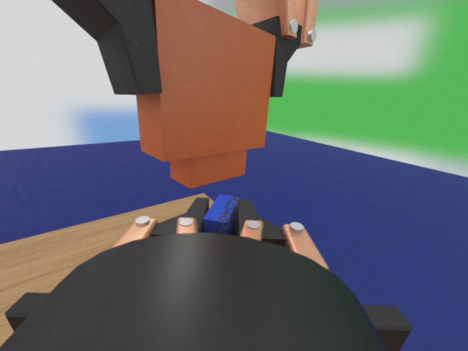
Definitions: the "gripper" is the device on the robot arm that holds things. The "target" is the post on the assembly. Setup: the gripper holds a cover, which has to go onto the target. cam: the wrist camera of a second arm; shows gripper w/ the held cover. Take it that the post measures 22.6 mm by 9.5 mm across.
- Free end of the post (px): (222, 206)
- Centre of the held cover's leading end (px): (209, 176)
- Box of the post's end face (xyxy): [202, 194, 239, 223]
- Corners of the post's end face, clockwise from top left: (219, 194), (239, 196), (227, 223), (202, 218)
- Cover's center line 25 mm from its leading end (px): (211, 110)
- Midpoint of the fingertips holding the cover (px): (213, 95)
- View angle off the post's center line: 61.2 degrees
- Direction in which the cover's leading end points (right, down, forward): [-0.06, 0.95, 0.32]
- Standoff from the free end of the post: 13.0 mm
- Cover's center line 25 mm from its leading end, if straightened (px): (210, 110)
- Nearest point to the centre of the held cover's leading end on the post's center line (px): (223, 177)
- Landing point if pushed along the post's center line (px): (209, 205)
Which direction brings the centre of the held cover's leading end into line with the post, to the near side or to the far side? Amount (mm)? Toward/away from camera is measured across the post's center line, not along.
Near side, 1.2 mm
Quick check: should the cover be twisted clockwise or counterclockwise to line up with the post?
counterclockwise
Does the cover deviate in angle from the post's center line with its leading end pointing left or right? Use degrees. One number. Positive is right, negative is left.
-0.4
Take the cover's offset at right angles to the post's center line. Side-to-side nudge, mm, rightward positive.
5.6 mm
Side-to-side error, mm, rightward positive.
-5.6 mm
